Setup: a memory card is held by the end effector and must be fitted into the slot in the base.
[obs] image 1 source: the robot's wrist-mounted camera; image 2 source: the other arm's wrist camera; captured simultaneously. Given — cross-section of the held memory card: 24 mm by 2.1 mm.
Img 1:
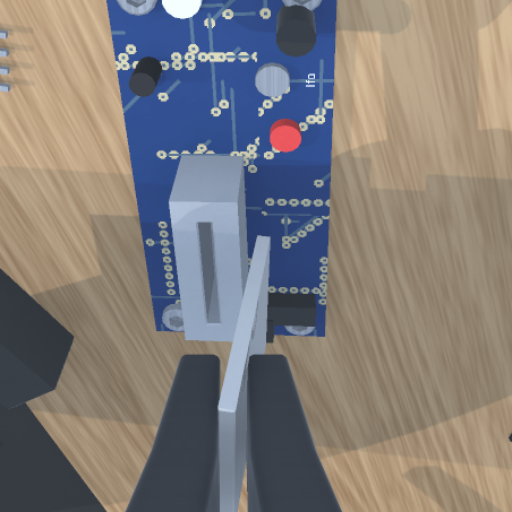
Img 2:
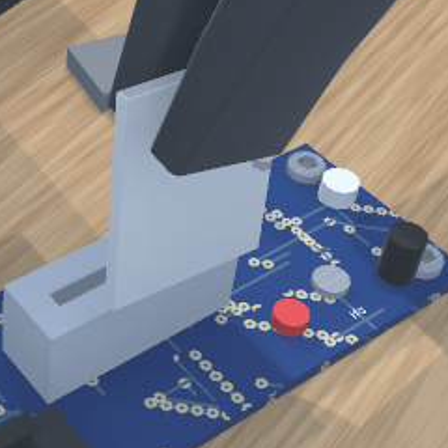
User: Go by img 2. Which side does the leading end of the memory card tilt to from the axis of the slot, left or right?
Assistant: Right

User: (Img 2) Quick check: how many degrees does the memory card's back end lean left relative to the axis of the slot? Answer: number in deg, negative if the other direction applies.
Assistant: 2

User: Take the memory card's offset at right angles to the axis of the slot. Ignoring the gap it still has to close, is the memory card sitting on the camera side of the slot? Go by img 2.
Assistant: Yes

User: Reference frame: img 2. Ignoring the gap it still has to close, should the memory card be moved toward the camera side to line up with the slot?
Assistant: No

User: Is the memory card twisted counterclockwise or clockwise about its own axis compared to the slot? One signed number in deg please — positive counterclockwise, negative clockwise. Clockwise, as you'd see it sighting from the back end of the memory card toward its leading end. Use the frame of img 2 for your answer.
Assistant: -3

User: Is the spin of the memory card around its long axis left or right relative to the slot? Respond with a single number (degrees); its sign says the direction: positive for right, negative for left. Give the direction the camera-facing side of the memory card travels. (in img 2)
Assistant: -3

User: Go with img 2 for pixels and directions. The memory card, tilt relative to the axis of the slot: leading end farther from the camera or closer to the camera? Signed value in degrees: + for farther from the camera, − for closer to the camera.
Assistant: -6

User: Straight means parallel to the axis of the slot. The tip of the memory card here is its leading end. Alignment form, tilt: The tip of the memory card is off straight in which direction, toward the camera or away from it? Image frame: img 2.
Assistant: The tip is off straight by 6° toward the camera.

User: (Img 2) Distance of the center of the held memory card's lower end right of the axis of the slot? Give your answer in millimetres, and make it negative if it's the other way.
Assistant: 8.0

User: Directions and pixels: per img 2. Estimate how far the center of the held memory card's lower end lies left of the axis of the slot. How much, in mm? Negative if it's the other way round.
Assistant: -8.0
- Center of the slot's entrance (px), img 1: (209, 276)
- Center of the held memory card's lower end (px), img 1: (262, 292)
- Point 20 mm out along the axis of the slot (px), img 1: (194, 372)
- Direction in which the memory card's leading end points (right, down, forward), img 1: [0.18, -0.44, 0.88]
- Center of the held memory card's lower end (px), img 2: (183, 275)
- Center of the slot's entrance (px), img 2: (125, 262)
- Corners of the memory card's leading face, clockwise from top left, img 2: (104, 302), (247, 240), (257, 249), (113, 312)
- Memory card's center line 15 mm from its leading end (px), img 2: (193, 184)
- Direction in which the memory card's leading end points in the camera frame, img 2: [-0.03, 0.80, 0.60]
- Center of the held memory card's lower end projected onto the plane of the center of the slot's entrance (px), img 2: (179, 300)
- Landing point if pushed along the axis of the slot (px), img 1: (263, 270)

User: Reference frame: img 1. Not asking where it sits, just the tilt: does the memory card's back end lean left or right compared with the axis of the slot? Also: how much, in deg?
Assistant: Left, 6°

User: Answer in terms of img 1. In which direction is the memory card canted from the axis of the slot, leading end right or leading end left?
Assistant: Right
